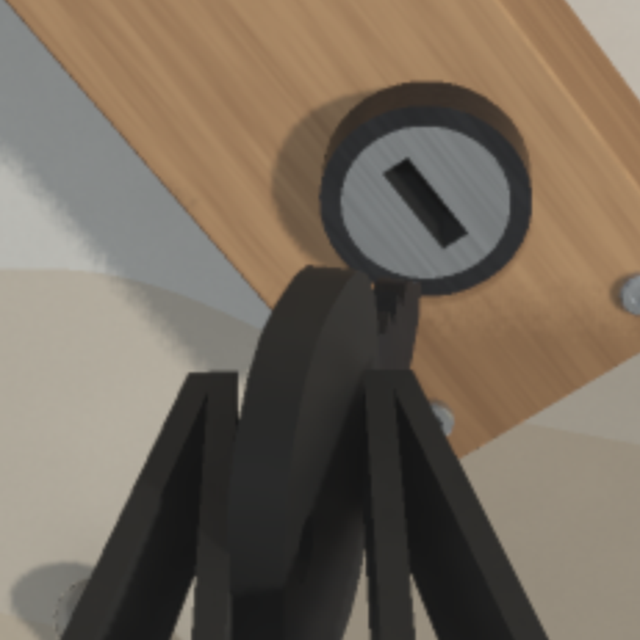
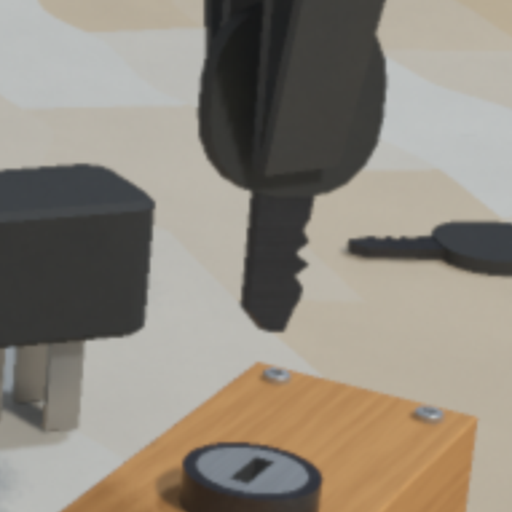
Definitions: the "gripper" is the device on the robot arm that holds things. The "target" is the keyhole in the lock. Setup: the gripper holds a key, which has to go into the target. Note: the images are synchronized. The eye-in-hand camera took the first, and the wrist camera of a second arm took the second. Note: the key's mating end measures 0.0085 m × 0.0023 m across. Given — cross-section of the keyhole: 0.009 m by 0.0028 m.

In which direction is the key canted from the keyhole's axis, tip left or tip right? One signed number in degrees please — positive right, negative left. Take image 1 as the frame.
10
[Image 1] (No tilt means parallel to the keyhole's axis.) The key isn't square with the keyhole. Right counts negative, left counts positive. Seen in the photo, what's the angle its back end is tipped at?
10°
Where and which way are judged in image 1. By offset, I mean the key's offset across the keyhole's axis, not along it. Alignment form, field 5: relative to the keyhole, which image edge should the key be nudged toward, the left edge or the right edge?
Right edge
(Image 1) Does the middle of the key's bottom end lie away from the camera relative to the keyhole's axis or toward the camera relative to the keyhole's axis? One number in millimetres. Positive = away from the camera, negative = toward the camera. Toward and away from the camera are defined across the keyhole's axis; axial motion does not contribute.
-2
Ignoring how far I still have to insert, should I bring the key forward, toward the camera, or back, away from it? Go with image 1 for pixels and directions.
I should bring it back.
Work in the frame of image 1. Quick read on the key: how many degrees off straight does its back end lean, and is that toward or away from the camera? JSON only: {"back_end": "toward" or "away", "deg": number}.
{"back_end": "toward", "deg": 5}
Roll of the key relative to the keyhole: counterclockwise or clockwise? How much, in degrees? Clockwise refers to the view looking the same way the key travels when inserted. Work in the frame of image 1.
clockwise, 37°
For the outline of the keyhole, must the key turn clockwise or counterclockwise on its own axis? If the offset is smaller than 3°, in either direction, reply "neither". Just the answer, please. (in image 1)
counterclockwise
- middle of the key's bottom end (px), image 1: [405, 296]
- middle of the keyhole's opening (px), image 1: [425, 203]
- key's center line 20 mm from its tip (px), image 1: [348, 407]
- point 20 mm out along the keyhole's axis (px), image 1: [421, 315]
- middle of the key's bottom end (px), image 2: [271, 330]
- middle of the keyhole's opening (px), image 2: [252, 470]
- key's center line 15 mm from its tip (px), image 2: [281, 219]
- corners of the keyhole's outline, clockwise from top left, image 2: [228, 478], [255, 456], [274, 462], [248, 484]
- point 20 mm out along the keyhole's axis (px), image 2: [265, 333]
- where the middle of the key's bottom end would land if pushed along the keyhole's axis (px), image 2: [257, 465]
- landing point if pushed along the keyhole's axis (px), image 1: [411, 186]
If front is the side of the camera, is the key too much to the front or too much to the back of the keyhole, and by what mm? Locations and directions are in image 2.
Too much to the back, 2 mm.
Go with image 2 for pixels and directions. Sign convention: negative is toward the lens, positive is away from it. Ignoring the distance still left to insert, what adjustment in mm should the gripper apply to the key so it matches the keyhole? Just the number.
-2
